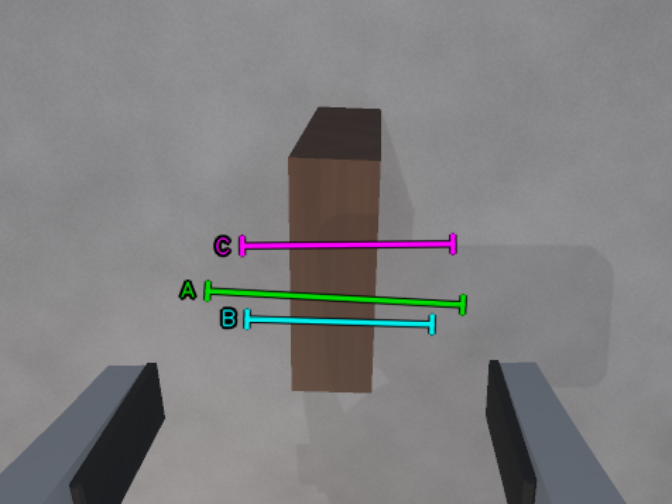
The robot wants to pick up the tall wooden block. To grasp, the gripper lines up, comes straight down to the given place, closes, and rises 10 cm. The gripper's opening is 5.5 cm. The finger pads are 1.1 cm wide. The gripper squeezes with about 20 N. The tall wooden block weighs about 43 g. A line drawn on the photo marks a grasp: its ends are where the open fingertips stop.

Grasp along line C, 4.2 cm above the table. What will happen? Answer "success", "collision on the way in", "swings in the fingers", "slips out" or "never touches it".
success
